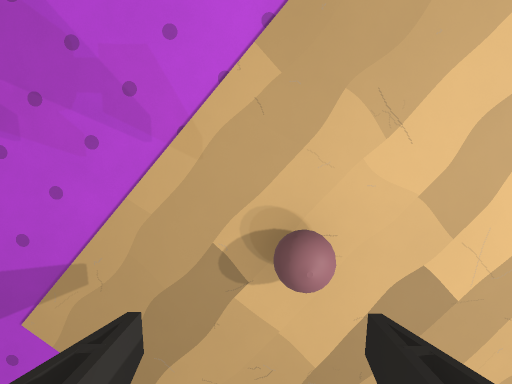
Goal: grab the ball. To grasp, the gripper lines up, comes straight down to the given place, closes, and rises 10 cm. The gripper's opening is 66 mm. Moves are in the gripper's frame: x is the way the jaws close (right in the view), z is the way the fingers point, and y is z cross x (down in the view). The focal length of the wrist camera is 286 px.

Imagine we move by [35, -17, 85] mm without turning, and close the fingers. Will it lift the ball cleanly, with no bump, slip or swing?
No

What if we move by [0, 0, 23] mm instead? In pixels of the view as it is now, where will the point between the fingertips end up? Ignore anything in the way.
[253, 293]

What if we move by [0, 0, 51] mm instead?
[255, 261]
